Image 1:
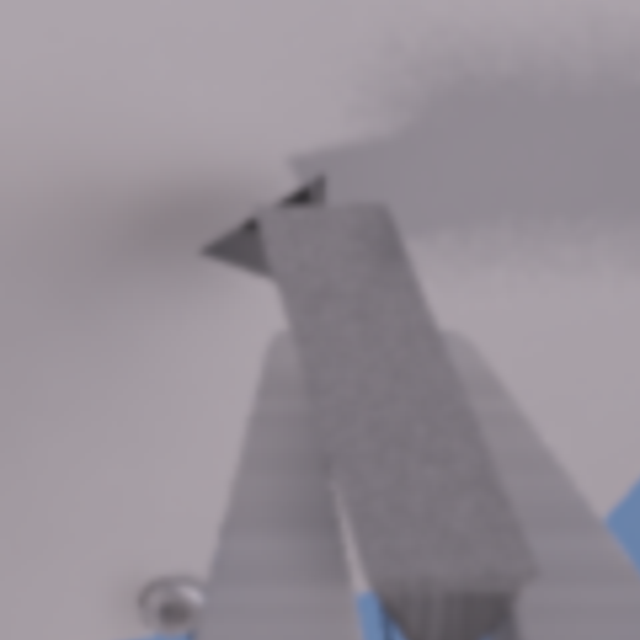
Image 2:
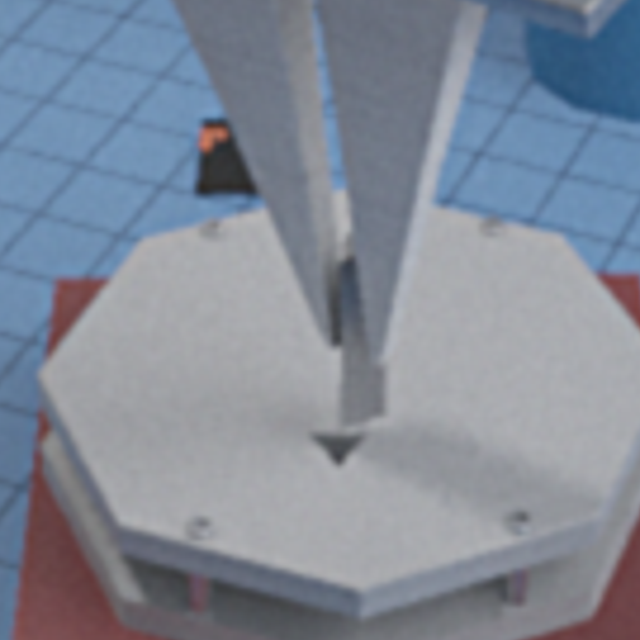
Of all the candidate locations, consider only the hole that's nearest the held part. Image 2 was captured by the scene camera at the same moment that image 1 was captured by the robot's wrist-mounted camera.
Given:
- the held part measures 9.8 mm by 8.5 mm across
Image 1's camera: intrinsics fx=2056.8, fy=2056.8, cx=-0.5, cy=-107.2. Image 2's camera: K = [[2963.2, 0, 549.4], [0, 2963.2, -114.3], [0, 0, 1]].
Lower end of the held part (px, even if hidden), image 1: [315, 233]
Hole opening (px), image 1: [283, 243]
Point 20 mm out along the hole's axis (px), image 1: [332, 403]
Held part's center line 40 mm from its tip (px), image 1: [447, 615]
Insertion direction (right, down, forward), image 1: [-0.04, -0.38, 0.92]
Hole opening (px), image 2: [338, 445]
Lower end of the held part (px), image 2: [356, 417]
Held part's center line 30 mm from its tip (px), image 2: [358, 291]
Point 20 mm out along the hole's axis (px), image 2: [339, 362]
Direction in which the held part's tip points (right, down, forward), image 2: [-0.05, 0.87, 0.49]
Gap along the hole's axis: 4.9 mm
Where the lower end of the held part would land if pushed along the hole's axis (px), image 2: [355, 437]
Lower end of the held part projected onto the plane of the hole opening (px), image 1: [304, 198]

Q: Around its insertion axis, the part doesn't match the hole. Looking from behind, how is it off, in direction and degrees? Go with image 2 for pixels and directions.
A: Clockwise by 35°

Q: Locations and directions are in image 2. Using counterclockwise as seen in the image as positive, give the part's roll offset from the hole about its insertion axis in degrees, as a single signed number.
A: -35

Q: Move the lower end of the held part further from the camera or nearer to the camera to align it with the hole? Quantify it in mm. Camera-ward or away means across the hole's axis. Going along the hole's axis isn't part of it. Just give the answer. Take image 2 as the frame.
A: Nearer, 2.5 mm

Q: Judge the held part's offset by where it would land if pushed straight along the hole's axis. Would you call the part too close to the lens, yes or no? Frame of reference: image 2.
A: No
